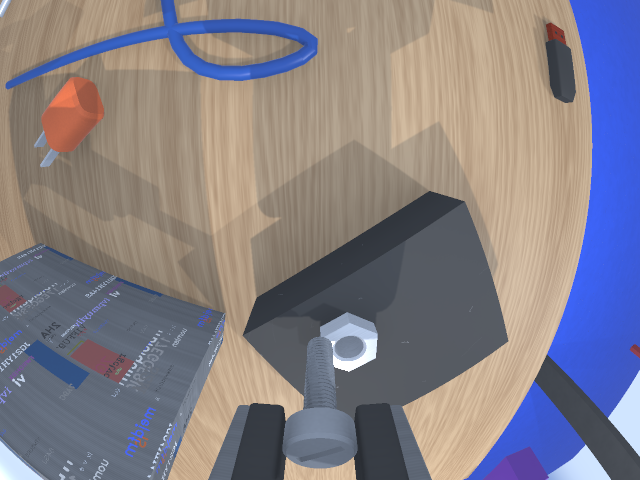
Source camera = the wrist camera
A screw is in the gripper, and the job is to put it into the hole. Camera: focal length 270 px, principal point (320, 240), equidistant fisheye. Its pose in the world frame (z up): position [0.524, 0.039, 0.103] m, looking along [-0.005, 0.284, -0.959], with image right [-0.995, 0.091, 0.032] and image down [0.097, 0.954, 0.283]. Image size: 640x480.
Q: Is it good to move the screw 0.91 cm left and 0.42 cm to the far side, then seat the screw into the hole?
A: Not yet. That move goes the wrong way. Move the screw 0.91 cm right and 0.42 cm to the far side. Then push it straight in.
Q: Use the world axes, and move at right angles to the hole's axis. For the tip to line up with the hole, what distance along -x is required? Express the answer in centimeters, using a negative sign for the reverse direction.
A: 0.92
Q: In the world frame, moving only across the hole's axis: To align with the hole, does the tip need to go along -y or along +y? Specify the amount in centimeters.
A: +y, 0.39 cm
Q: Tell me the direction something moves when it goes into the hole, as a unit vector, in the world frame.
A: [0.00, 0.00, -1.00]
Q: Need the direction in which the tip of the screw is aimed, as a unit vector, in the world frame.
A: [-0.03, 0.03, -1.00]
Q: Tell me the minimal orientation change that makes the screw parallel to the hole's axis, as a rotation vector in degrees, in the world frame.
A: [-2, -2, 0]
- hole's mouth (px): (349, 349)
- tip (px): (320, 346)
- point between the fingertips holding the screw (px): (319, 423)
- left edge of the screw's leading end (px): (307, 347)
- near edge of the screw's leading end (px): (318, 336)
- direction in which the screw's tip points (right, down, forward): [0.00, -0.26, 0.97]
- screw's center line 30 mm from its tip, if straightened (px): (324, 425)
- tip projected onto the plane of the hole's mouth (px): (319, 342)
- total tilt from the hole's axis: 2 degrees
